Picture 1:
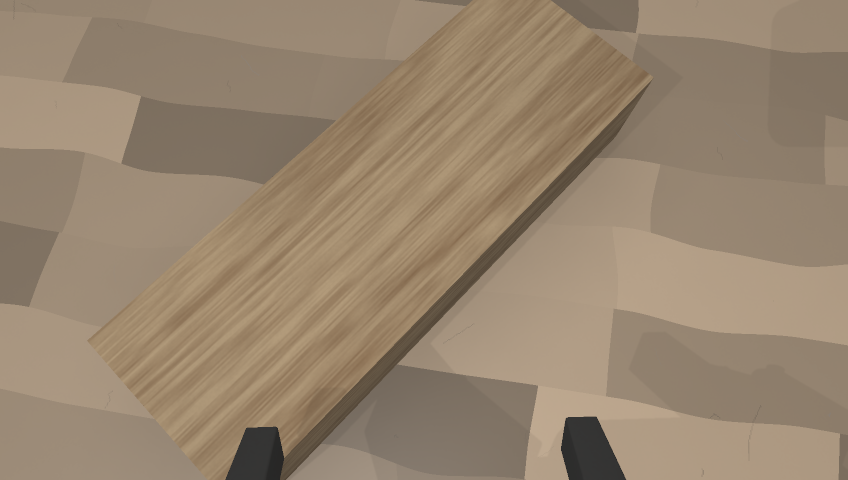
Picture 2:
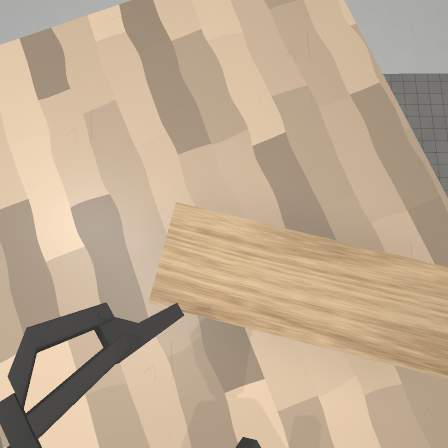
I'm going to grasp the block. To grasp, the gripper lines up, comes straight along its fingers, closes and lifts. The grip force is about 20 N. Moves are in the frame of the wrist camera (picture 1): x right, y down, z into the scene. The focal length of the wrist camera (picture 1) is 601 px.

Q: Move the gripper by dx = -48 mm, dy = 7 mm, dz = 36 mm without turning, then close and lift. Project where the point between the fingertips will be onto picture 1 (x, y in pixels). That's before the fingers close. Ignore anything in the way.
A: [257, 422]

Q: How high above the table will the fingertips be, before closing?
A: 19 mm

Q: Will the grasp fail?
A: Yes.
